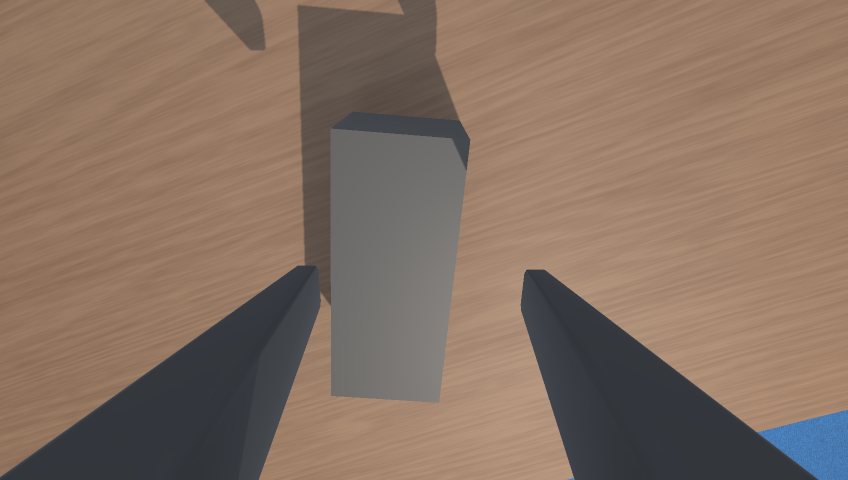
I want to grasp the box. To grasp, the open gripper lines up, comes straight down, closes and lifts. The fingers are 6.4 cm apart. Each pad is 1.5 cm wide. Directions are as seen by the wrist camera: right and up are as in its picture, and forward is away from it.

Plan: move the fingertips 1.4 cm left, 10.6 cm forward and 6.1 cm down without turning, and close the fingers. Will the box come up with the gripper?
No

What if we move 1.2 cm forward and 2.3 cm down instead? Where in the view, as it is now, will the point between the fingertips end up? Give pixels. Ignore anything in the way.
(421, 349)

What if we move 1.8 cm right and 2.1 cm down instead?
(477, 355)
